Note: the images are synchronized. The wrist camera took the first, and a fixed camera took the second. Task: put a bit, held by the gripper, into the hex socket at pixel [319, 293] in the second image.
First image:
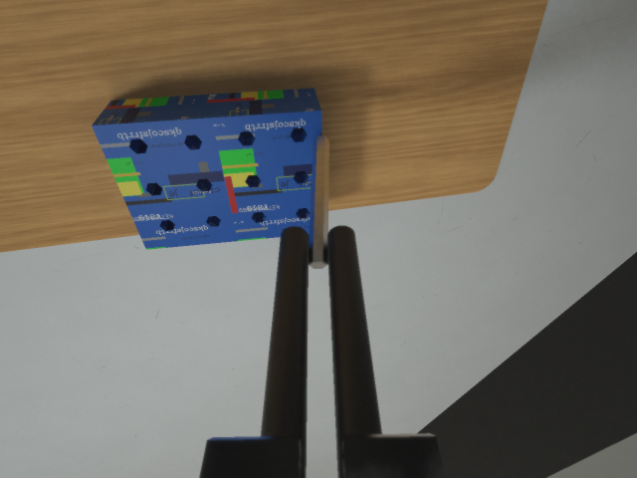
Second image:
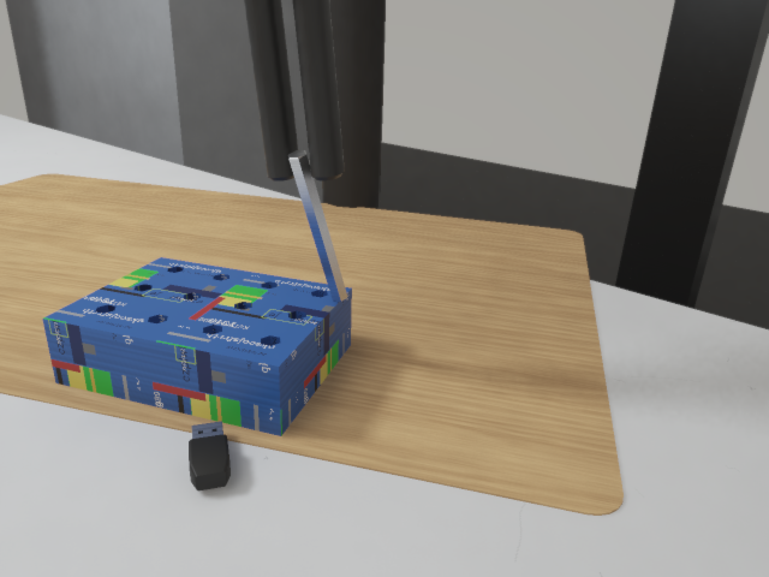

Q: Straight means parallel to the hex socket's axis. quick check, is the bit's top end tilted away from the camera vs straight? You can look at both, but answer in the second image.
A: no
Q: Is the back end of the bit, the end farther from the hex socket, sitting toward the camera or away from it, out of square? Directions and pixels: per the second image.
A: Toward the camera
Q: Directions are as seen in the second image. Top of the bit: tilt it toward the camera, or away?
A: Away
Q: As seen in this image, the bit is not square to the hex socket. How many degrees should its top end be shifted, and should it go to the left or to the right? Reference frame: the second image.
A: 14 degrees, to the right
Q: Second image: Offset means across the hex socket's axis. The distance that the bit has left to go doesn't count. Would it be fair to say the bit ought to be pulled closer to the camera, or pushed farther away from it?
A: pushed
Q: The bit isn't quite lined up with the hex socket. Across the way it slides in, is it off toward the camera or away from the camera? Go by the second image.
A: toward
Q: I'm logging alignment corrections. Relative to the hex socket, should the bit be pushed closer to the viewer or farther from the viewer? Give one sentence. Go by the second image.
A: It should be pushed farther from the viewer.
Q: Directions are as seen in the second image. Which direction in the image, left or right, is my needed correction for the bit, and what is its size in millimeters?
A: Left, 10.1 mm
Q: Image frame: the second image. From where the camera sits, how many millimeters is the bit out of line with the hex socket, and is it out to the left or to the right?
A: 10.1 mm, to the right
